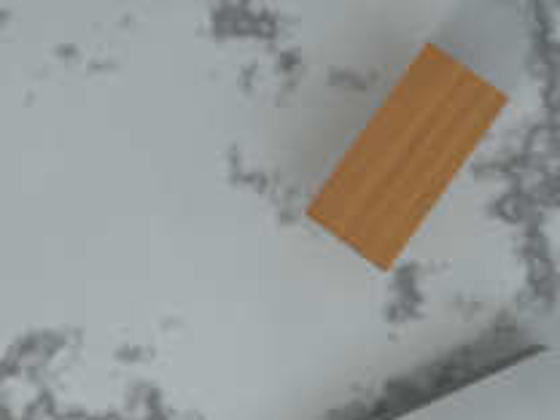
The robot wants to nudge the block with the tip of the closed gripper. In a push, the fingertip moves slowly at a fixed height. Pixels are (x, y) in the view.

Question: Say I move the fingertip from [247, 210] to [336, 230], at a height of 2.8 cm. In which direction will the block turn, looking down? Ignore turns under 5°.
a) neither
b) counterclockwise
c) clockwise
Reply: b
